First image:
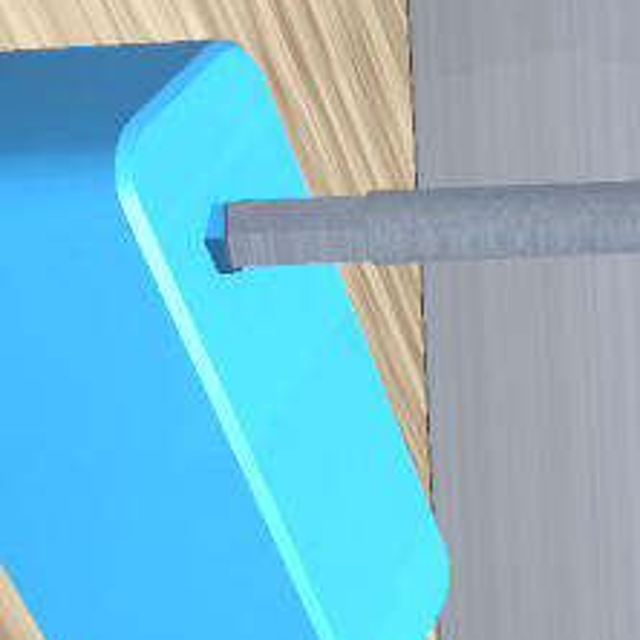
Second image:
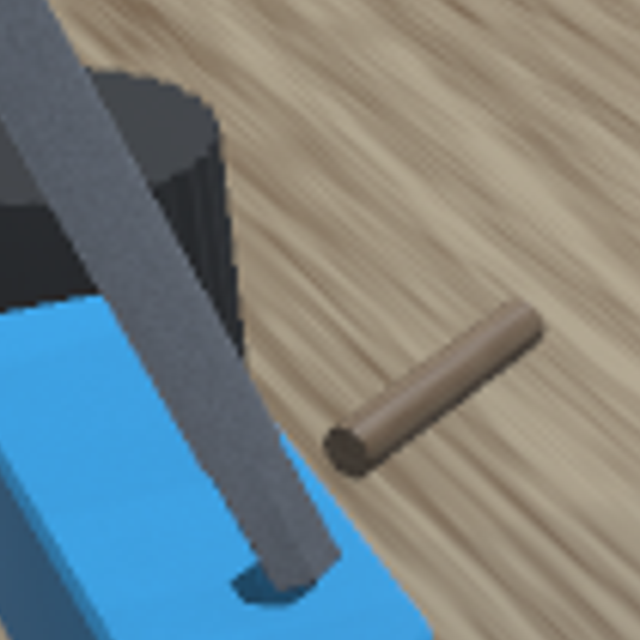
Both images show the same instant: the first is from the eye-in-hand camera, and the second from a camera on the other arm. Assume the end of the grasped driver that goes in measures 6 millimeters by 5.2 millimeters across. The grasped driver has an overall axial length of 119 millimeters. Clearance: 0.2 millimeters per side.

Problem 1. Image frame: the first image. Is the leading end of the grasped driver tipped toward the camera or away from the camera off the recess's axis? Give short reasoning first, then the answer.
If it were straight, the grasped driver would be seen about 59° from end-on
It's seen about 81° from end-on
Its back end leans 81 - 59 = 22° away from the camera, so its leading end points toward the camera
Final answer: toward
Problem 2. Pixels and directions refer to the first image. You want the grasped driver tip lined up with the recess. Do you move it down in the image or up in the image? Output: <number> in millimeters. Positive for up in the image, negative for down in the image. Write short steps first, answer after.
Leading end at (228, 233), recess at (227, 238)
Gap along the axis ≈ 1.6 mm
Pushed straight in, it lands at (207, 234)
Its miss has a component of 4.2 px up in the image
Scale that way ≈ 12.88 px/mm
Offset = 4.2 / 12.88 = 0.3 mm
Final answer: -0.3
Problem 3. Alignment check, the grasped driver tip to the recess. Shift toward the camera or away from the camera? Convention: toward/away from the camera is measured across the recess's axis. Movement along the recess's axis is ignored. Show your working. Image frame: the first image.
The first image: leading end at (228, 233), recess at (227, 238)
The second image: leading end at (306, 569), recess at (273, 583)
Let g be the gap along the axis, d the offset away from the first image's camera, and s the offset downward in the first image
s ≈ -0.3 mm
In the first image it looks 0.1 mm out along the axis: 0.86 g + 0.51 d = 0.1
In the second image it looks 2.4 mm across the axis (right is positive): -0.97 d + 0.25 s = 2.4
Solving: g = 1.6 mm, d = -2.6 mm
Final answer: away
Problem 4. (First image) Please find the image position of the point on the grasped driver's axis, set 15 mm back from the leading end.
(438, 225)
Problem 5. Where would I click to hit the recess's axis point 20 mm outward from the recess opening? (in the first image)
(477, 226)
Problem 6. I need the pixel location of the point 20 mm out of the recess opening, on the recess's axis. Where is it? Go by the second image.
(243, 330)
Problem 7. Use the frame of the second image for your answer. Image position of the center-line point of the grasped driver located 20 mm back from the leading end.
(170, 324)
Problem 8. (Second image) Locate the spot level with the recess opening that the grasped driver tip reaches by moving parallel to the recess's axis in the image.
(308, 588)
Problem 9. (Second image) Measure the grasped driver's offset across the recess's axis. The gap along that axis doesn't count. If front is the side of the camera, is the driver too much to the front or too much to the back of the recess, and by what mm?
Too much to the front, 0.9 mm.
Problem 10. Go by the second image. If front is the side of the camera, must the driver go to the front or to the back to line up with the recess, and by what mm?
To the back, 0.9 mm.
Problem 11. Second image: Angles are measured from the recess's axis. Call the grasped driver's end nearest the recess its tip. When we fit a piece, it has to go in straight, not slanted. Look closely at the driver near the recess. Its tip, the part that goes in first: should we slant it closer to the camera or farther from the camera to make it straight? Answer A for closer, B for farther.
B
